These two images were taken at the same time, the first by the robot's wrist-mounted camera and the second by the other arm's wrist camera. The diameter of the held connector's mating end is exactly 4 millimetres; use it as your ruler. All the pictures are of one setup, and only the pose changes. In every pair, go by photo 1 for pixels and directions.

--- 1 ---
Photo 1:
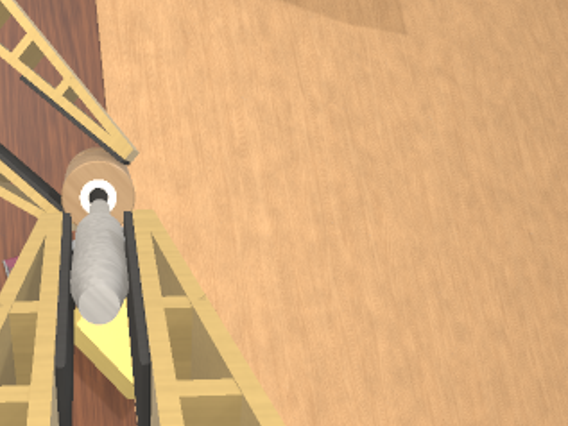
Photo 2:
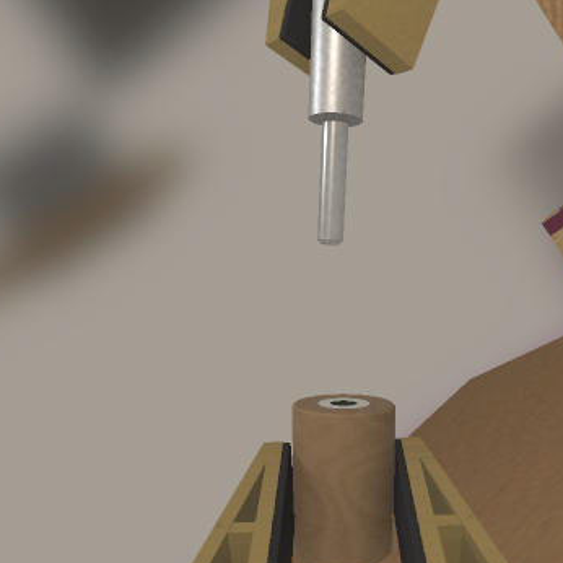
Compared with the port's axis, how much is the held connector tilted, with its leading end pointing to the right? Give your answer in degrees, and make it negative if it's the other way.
+1
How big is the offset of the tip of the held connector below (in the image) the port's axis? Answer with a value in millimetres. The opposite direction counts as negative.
-3
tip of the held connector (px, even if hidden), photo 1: [99, 208]

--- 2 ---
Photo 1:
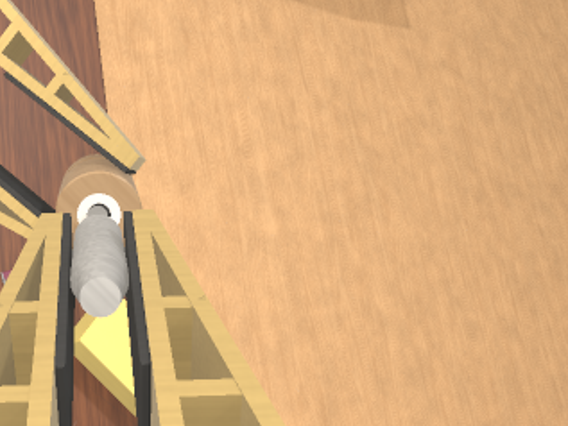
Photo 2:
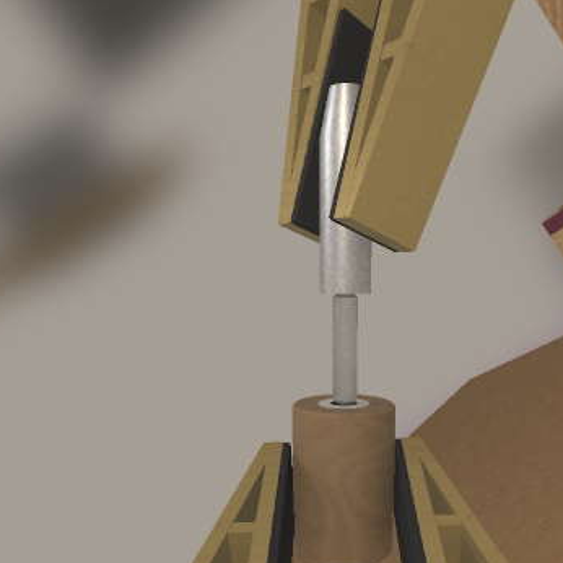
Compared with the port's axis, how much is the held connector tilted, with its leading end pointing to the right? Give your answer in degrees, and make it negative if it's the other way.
0
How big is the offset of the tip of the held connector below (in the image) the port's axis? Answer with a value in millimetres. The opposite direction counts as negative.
0
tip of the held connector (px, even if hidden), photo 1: [97, 214]

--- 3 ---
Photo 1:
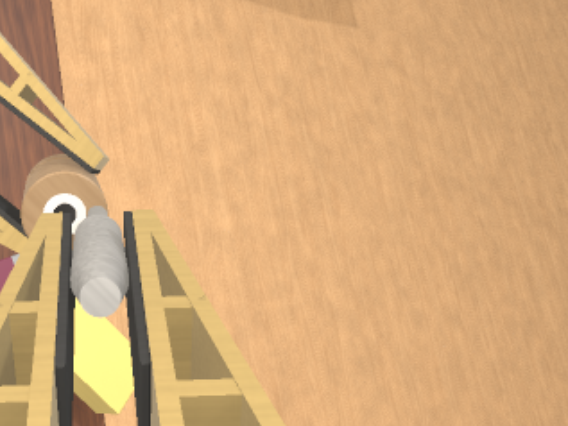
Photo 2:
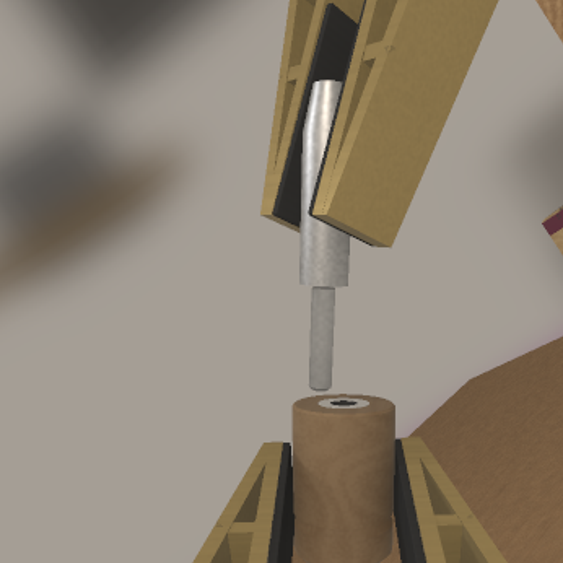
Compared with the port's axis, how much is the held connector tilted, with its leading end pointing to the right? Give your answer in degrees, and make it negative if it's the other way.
+4
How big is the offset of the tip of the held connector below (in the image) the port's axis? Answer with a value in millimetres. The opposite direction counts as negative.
0
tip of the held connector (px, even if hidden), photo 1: [97, 214]

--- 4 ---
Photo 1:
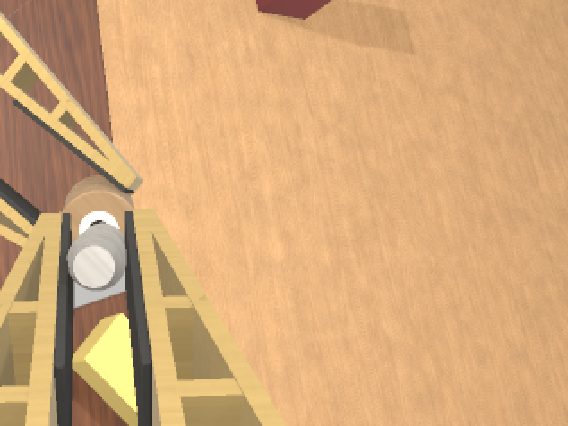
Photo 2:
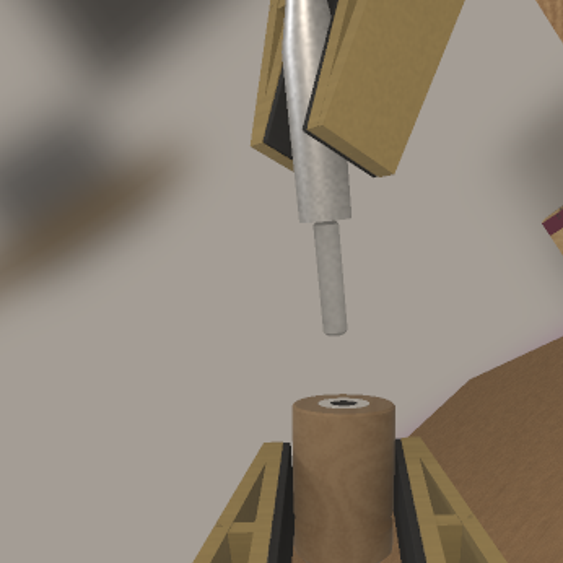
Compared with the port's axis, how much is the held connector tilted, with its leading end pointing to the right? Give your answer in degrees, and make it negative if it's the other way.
+2
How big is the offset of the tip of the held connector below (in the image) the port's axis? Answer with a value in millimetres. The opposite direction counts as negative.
-1
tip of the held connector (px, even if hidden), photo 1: [105, 239]

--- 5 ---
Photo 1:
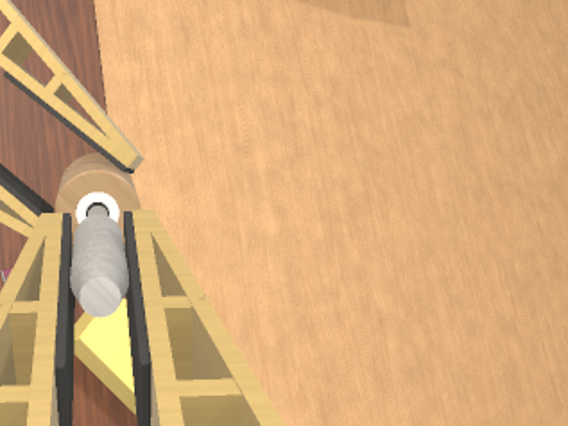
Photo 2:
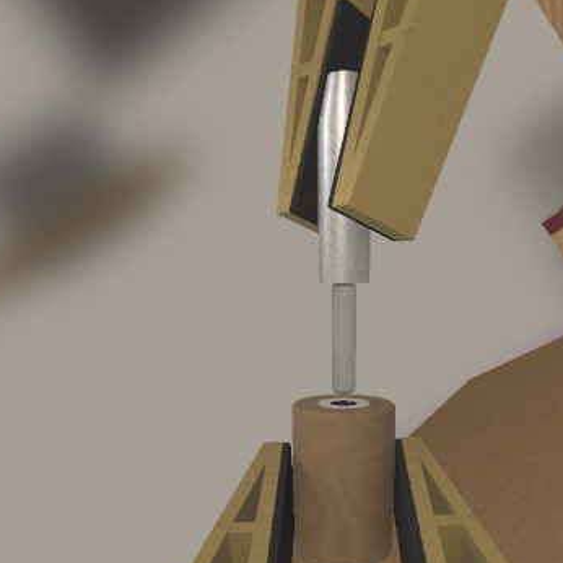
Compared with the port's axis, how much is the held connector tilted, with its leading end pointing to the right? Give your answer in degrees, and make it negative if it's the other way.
0
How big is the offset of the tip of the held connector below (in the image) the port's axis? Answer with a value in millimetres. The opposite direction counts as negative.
0
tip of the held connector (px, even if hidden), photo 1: [97, 214]

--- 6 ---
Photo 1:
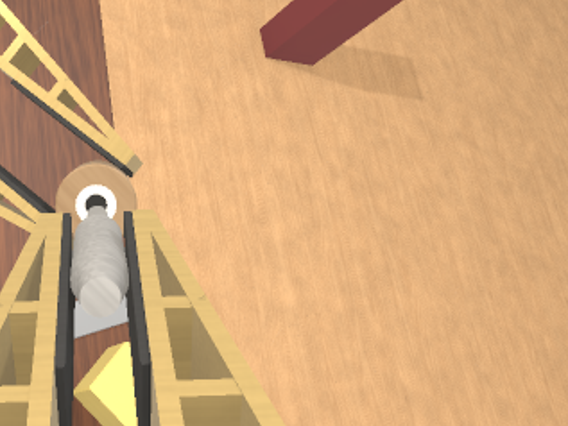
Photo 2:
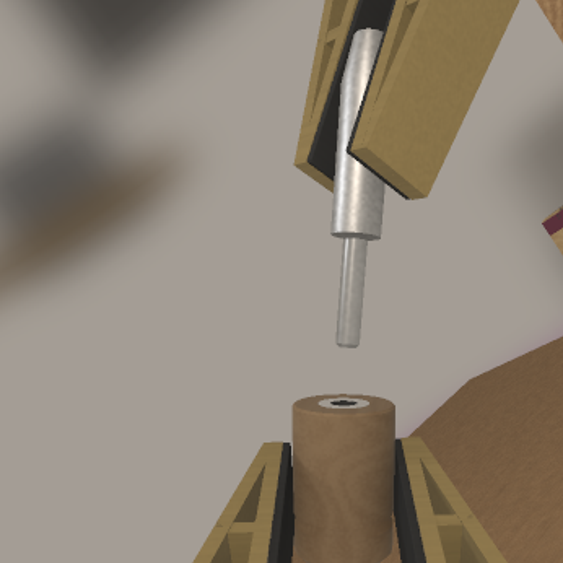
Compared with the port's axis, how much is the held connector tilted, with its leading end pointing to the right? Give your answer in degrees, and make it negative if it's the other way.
-1
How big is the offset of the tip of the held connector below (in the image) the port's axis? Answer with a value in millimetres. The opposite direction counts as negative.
+1
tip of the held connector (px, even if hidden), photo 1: [97, 214]
